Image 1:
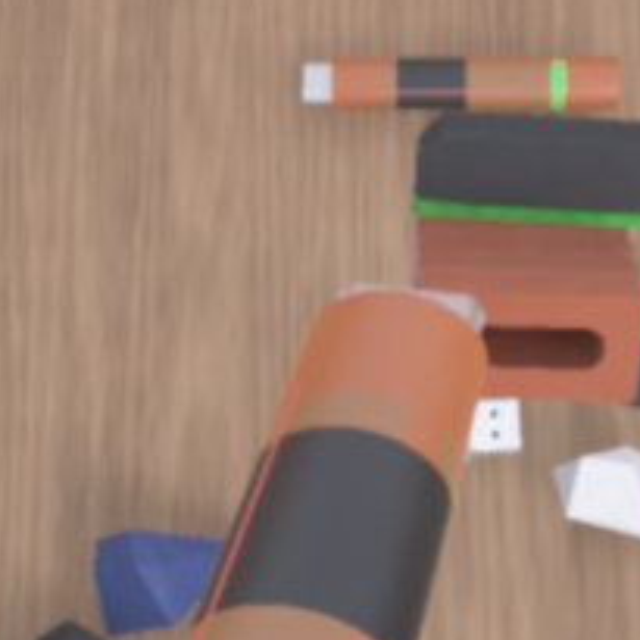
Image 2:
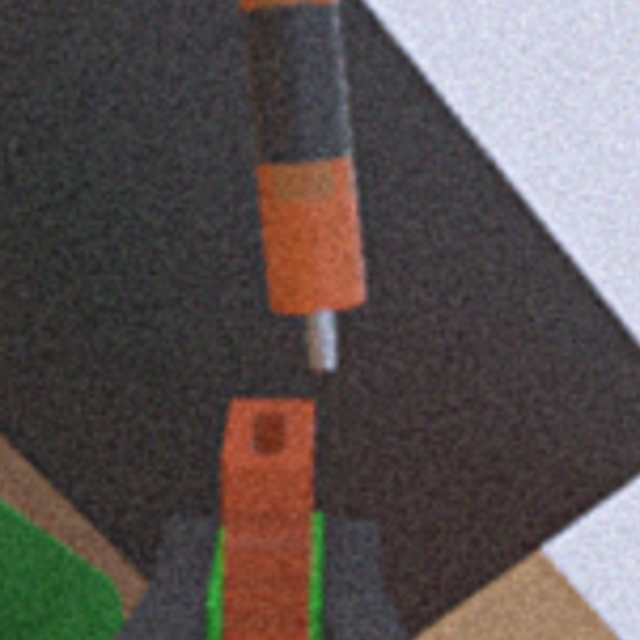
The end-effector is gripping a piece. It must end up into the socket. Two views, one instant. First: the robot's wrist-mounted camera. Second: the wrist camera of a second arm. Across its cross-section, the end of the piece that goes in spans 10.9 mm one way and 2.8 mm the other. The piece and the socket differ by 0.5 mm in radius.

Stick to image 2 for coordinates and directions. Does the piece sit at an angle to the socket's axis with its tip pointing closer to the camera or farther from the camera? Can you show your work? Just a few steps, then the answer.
If it were straight, the piece would be seen about 69° from end-on
It's seen about 79° from end-on
Its back end leans 79 - 69 = 10° farther from the camera, so its tip points closer to the camera
Answer: closer
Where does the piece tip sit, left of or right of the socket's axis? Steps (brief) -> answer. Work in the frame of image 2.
Tip at x=323, y=360, socket at x=269, y=432
Gap along the axis ≈ 4.7 mm
Pushed straight in, it lands at x=323, y=398
Its miss has a component of 53.6 px right
Scale that way ≈ 8.91 px/mm
Offset = 53.6 / 8.91 = 6.0 mm
Answer: right
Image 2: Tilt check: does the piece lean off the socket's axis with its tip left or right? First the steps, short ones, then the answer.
Tip at x=323, y=360
30 mm back along its center line: x=297, y=98
If it were straight, that would be at x=326, y=102
The difference has a component of 28.8 px left
At about 9.07 px/mm, that's 28.8 / 9.07 = 3.2 mm
Its back end leans asin(3.2 / 30) = 6° that way, so its tip points right
Answer: right
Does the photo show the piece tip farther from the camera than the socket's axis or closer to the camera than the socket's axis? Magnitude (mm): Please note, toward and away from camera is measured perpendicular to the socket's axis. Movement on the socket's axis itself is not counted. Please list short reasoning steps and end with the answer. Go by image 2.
Image 2: tip at x=323, y=360, socket at x=269, y=432
Image 1: tip at x=412, y=304, socket at x=529, y=347
Let g be the gap along the axis, d the offset away from image 2's camera, and s the offset to the right in image 2
s ≈ 6.0 mm
In image 2 it looks 8.1 mm out along the axis: 0.91 g + 0.41 d - 0.01 s = 8.1
In image 1 it looks -8.2 mm across the axis (right is positive): -0.98 d + 0.18 s = -8.2
Solving: g = 4.7 mm, d = 9.5 mm
Answer: 9.5 mm farther
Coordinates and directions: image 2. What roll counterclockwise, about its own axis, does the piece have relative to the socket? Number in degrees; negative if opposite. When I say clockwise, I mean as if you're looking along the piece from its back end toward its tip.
0
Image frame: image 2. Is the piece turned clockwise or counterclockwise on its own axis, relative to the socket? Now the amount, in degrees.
0°
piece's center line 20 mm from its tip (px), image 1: x=360, y=464
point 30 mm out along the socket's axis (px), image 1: x=559, y=567
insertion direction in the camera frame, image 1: [0.08, -0.53, 0.85]
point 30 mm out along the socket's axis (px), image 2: x=269, y=165
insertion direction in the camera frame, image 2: [-0.02, 0.96, 0.29]
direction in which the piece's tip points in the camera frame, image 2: [0.09, 0.99, 0.13]
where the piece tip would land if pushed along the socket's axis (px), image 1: x=411, y=276
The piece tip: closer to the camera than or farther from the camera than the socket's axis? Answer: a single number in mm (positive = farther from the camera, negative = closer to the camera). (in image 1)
-7.1
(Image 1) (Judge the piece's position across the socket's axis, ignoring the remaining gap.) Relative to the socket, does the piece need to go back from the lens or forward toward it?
Back from the lens, 7.1 mm.
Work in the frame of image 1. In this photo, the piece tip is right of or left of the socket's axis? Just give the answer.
left
